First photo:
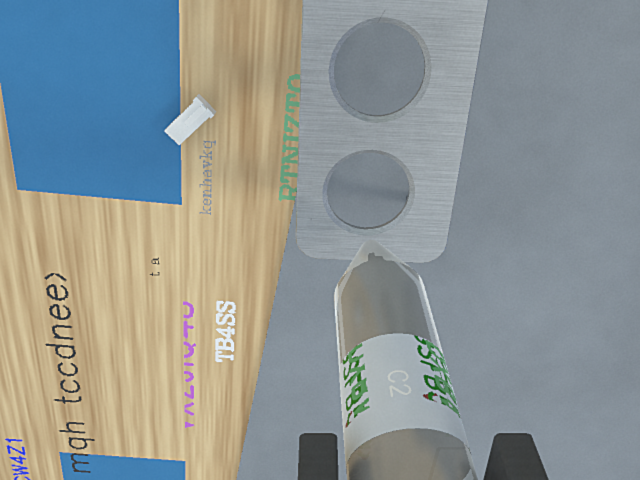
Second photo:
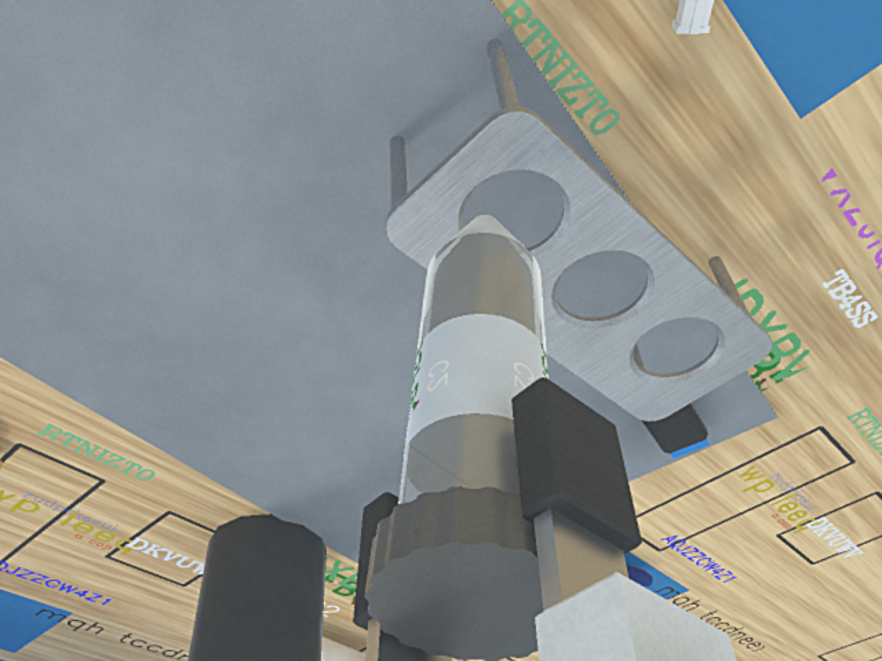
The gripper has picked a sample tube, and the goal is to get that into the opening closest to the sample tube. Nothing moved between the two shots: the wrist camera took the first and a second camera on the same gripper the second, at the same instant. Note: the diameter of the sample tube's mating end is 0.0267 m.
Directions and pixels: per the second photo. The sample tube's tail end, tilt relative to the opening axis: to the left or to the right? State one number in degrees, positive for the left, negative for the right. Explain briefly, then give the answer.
Tip at (484, 225)
50 mm back along its center line: (481, 355)
If it were straight, that would be at (508, 367)
The difference has a component of 24.0 px to the left
At about 4.8 px/mm, that's 24.0 / 4.8 = 5.0 mm
Its tail end leans asin(5.0 / 50) = 6° that way, so its tip points to the right
So: 6
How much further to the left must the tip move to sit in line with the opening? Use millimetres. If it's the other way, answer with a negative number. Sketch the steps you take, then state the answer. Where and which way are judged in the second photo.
Tip at (484, 225), opening at (514, 218)
Gap along the axis ≈ 14.4 mm
Pushed straight in, it lands at (479, 193)
Its miss has a component of 29.4 px to the left
Scale that way ≈ 3.67 px/mm
Offset = 29.4 / 3.67 = 8.0 mm
So: -8.0
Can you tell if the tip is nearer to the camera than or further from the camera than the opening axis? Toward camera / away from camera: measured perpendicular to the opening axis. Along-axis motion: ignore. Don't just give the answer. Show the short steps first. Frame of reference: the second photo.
The second photo: tip at (484, 225), opening at (514, 218)
The first photo: tip at (371, 248), opening at (368, 194)
Let g be the gap along the axis, d the offset away from the second photo's camera, and s the offset to the right in the second photo
s ≈ -8.0 mm
In the second photo it looks 0.1 mm out along the axis: 0.6 g + 0.8 d + 0.02 s = 0.1
In the first photo it looks 17.5 mm out along the axis: 0.4 g - 0.6 d - 0.69 s = 17.5
Solving: g = 14.3 mm, d = -10.4 mm
So: Nearer
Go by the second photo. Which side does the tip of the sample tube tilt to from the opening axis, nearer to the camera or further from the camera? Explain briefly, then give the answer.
If it were straight, the sample tube would be seen about 37° from end-on
It's seen about 32° from end-on
Its tail end leans 37 - 32 = 5° nearer to the camera, so its tip points further from the camera
So: Further
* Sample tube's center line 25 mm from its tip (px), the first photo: (379, 298)
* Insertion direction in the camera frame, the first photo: [0.00, -0.46, 0.89]
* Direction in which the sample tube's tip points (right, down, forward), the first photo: [-0.03, -0.58, 0.82]
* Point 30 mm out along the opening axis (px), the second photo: (529, 289)
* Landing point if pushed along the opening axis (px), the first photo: (367, 228)
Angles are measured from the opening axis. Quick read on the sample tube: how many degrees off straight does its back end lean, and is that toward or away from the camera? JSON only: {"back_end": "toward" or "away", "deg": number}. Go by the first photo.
{"back_end": "away", "deg": 8}
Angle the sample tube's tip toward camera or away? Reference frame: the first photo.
away
